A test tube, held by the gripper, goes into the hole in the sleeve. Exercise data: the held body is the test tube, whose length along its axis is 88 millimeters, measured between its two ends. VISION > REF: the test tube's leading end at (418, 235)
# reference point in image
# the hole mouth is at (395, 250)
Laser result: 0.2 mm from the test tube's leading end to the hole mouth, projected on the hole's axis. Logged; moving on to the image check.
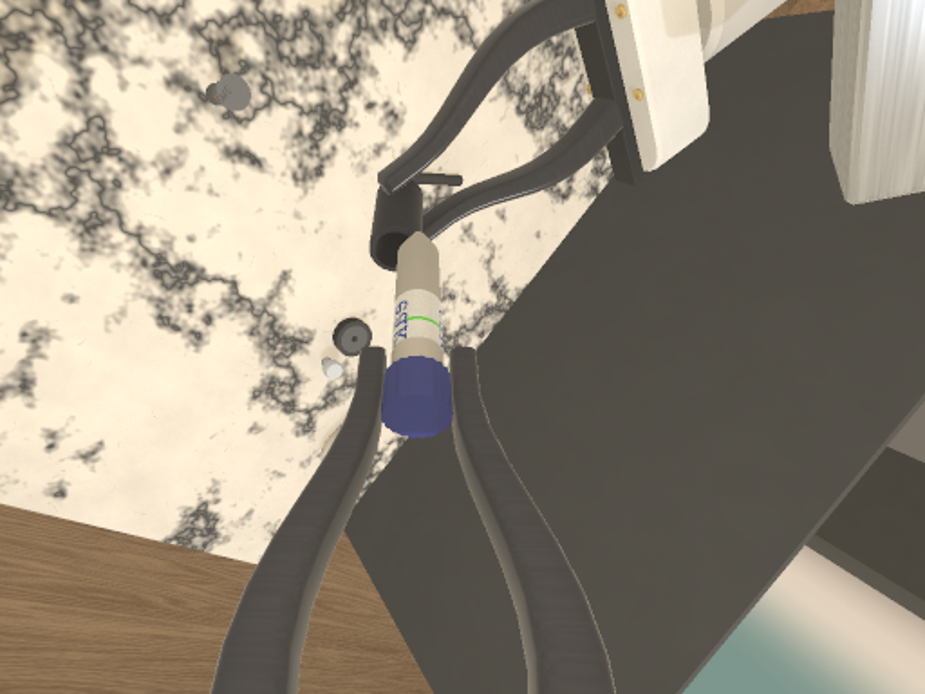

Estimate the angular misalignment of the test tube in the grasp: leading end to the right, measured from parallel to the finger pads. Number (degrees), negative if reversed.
0
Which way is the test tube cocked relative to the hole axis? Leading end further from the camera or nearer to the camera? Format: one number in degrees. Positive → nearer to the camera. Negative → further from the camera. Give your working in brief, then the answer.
If it were straight, the test tube would be seen about 32° from end-on
It's seen about 32° from end-on
Its rear end leans 32 - 32 = 0°
Final answer: 0
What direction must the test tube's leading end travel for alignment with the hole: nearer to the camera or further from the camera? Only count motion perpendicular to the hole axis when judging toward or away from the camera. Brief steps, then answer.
Leading end at (418, 235), hole at (395, 250)
Gap along the axis ≈ 0.2 mm
Pushed straight in, it lands at (418, 235)
Its miss has a component of 16.6 px nearer to the camera
Scale that way ≈ 2.18 px/mm
Offset = 16.6 / 2.18 = 7.6 mm
Final answer: Further
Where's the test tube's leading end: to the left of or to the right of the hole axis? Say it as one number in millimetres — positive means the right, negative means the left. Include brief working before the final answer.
Leading end at (418, 235), hole at (395, 250)
Gap along the axis ≈ 0.2 mm
Pushed straight in, it lands at (418, 235)
Its miss has a component of 21.9 px to the right
Scale that way ≈ 2.53 px/mm
Offset = 21.9 / 2.53 = 8.7 mm
Final answer: 8.7
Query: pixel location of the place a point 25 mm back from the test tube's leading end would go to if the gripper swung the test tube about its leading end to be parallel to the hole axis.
(417, 273)
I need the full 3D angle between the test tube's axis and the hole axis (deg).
0
